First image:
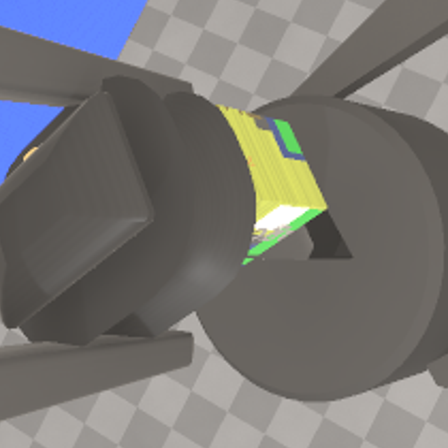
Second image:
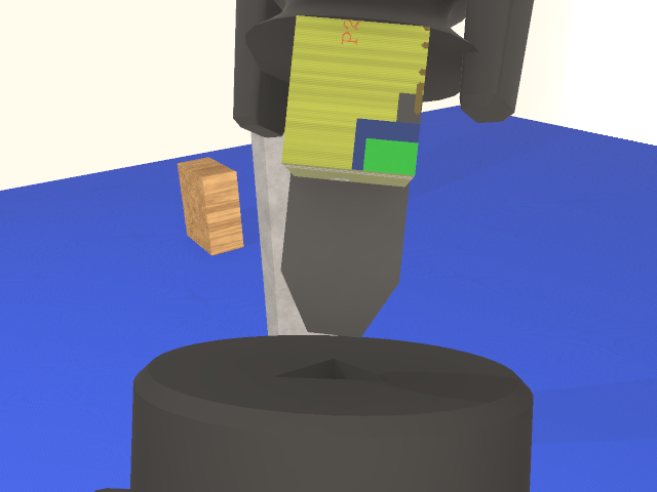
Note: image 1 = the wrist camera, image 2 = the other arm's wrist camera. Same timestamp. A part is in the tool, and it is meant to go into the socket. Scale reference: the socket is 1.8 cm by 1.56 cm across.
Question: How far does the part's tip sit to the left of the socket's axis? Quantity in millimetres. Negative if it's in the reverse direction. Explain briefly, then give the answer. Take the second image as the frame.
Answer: Leading end at [334, 332], socket at [333, 371]
Gap along the axis ≈ 6.1 mm
Pushed straight in, it lands at [333, 371]
Its miss has a component of 0.4 px to the left
Scale that way ≈ 6.38 px/mm
Offset = 0.4 / 6.38 = 0.1 mm
Final answer: 0.1

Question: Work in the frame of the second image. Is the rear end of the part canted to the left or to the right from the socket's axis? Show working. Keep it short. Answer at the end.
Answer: Leading end at [334, 332]
50 mm back along its center line: [367, 14]
If it were straight, that would be at [345, 12]
The difference has a component of 21.9 px to the right
At about 6.43 px/mm, that's 21.9 / 6.43 = 3.4 mm
Its rear end leans asin(3.4 / 50) = 4° that way, so its leading end points to the left
Final answer: right

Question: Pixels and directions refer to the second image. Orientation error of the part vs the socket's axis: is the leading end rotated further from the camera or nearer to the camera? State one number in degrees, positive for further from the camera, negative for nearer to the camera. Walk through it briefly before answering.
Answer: If it were straight, the part would be seen about 81° from end-on
It's seen about 81° from end-on
Its rear end leans 81 - 81 = 0°
Final answer: 0
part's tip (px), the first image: [297, 233]
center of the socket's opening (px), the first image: [313, 233]
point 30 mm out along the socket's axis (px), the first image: [222, 235]
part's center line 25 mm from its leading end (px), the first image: [214, 227]
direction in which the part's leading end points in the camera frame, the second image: [-0.10, 0.99, 0.01]
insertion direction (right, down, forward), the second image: [-0.03, 1.00, 0.01]
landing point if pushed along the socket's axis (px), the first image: [313, 233]
